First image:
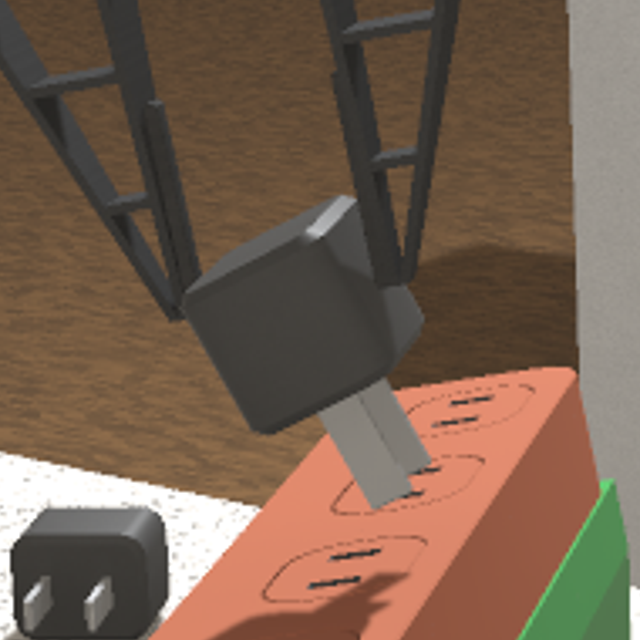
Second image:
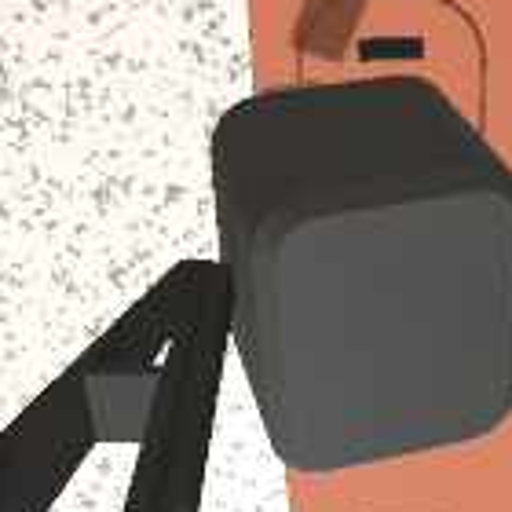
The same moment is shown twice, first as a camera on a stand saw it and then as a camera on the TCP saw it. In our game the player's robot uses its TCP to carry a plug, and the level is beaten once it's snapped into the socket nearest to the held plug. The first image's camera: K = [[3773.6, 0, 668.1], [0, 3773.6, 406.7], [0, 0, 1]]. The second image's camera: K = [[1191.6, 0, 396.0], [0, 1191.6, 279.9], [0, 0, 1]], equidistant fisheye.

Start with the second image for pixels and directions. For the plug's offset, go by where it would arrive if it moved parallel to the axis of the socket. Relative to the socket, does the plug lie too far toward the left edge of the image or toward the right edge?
It lies too far toward the left edge.

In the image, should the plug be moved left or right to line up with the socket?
Right

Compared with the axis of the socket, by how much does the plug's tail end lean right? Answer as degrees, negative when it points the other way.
17.2

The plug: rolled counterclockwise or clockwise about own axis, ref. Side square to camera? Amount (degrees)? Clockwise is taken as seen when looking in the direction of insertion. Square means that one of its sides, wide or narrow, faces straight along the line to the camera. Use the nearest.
Clockwise, 22.9 degrees

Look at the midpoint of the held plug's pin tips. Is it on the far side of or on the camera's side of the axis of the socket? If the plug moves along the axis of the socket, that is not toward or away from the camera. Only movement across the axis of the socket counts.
Far side

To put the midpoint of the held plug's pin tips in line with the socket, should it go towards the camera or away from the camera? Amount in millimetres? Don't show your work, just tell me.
Towards, 1 mm

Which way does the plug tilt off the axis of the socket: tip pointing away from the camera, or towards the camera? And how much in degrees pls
Away, 2.9 degrees
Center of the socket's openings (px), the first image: (344, 568)
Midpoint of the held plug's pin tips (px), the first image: (403, 486)
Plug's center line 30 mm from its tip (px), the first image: (297, 300)
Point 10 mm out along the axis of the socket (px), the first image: (329, 501)
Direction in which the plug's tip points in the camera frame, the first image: [0.48, 0.86, 0.19]
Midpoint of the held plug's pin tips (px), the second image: (292, 141)
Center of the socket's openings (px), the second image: (391, 98)
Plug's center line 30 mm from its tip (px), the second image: (370, 281)
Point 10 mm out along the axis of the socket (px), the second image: (392, 137)
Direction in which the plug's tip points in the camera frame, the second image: [-0.30, -0.51, 0.80]
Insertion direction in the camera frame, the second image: [-0.01, -0.55, 0.83]
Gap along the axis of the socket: 11 mm
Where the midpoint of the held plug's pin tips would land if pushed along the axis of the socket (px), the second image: (298, 101)
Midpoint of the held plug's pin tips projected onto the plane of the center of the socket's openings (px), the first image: (419, 557)

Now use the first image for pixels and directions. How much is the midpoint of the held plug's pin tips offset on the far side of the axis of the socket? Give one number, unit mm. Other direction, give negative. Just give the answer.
-3

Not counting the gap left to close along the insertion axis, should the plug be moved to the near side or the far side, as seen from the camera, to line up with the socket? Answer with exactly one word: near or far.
far
